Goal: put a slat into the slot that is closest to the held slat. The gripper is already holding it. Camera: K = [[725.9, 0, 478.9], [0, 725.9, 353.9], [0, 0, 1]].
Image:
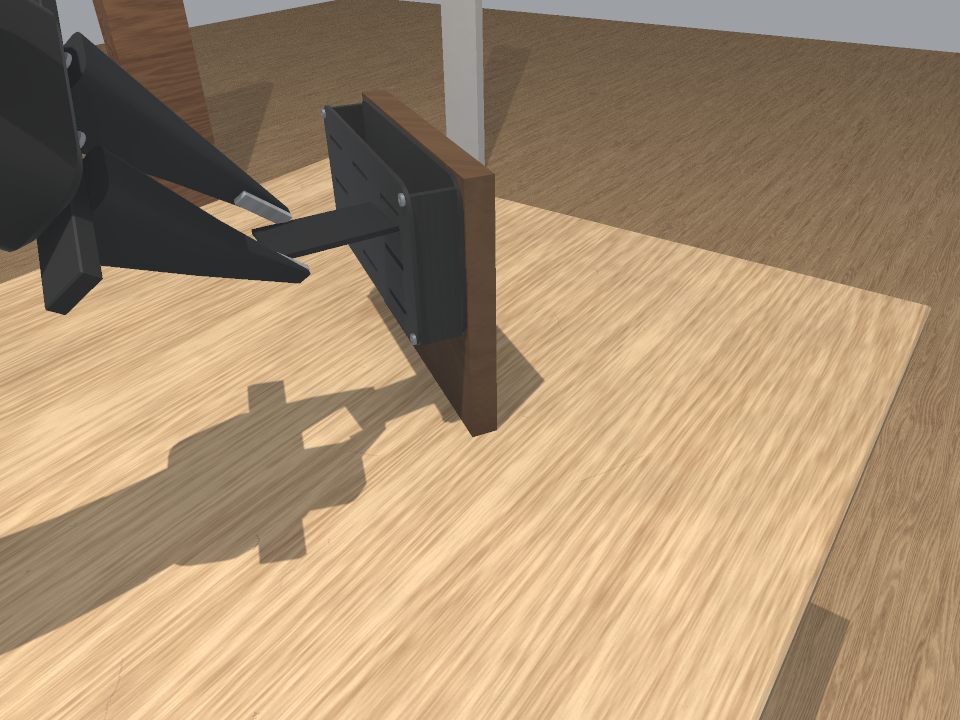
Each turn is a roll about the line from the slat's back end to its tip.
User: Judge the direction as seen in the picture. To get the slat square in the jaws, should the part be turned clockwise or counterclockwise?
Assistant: clockwise
